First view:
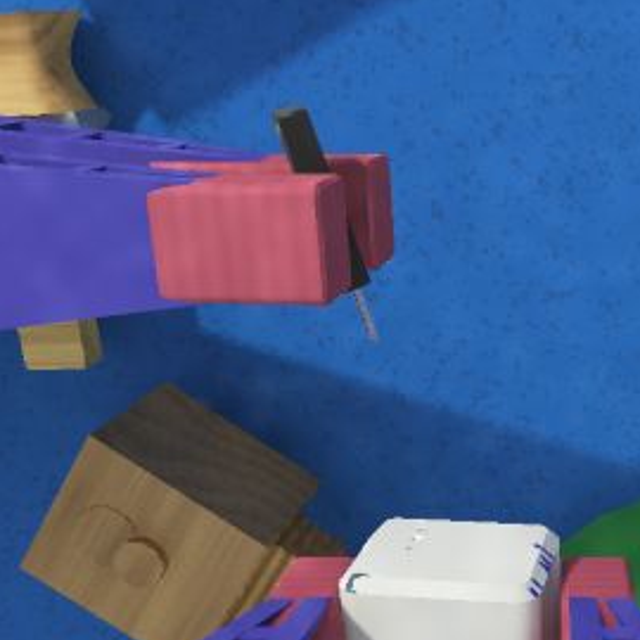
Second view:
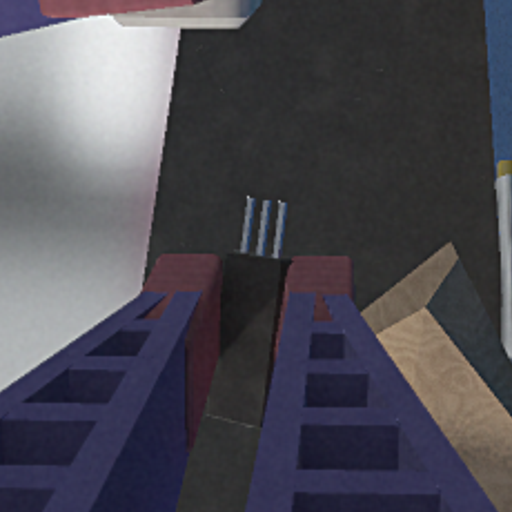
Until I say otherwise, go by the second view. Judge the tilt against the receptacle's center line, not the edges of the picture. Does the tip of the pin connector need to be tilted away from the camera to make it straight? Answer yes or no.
no

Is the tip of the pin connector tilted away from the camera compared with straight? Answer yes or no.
yes

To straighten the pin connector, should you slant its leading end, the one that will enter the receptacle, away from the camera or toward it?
toward

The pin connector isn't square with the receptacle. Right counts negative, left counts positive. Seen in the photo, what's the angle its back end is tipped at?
7.6°

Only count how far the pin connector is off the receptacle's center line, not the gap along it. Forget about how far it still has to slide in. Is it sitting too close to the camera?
Yes

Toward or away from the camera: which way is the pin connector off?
Toward the camera

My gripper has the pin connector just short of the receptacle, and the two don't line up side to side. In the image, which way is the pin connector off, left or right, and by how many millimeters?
Right, 8.6 mm
